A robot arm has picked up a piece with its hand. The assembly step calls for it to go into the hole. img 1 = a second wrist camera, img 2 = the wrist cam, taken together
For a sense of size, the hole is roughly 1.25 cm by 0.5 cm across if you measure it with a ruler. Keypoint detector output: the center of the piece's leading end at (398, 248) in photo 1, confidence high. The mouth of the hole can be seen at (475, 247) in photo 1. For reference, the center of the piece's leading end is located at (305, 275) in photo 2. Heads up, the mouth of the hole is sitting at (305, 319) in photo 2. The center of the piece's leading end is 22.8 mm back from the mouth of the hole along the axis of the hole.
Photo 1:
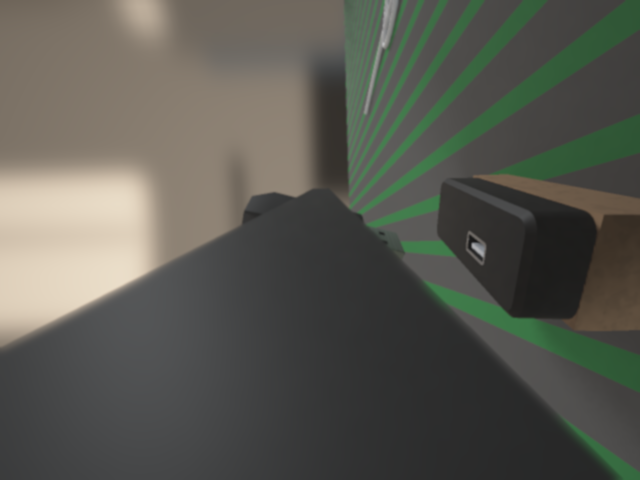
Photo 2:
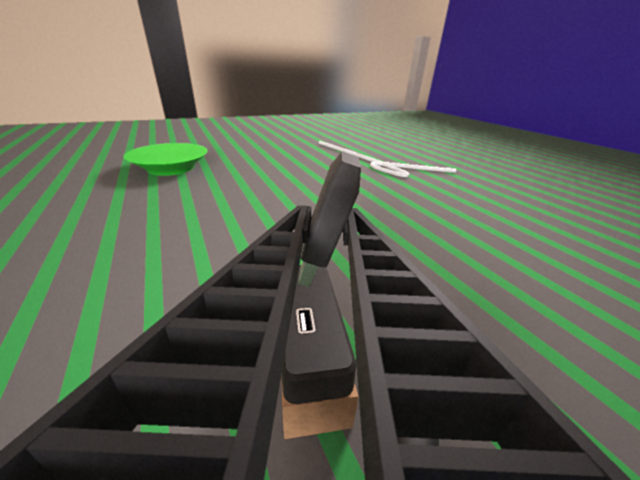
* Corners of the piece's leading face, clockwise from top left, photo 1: (397, 232), (405, 252), (399, 265), (391, 244)

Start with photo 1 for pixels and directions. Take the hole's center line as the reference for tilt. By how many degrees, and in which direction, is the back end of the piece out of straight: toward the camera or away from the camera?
13°, toward the camera

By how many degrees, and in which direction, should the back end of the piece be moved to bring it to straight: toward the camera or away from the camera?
13°, away from the camera
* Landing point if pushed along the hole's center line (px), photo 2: (305, 322)

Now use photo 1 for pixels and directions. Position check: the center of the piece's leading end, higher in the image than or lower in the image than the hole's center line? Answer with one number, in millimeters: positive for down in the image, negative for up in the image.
+0.5

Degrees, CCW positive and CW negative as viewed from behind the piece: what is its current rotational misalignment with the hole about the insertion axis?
-11°

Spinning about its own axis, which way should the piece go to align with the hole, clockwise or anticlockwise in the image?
It should go anticlockwise.
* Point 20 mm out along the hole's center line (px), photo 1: (407, 246)

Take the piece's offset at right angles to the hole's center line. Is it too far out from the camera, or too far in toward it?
Too far in toward the camera, 1.3 mm.

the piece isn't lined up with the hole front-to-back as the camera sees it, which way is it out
forward, toward the camera
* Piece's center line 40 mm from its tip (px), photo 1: (267, 216)
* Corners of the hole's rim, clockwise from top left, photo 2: (298, 310), (309, 309), (313, 330), (300, 331)

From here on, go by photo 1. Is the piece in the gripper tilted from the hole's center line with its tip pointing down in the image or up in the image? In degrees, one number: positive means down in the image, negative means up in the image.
+13
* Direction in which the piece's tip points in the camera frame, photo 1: [0.97, 0.23, 0.12]
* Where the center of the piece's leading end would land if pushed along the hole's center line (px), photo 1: (477, 249)
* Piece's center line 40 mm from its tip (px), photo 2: (343, 177)
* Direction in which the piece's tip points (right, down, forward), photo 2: [-0.32, 0.82, 0.47]

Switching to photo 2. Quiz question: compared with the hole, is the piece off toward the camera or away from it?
Toward it
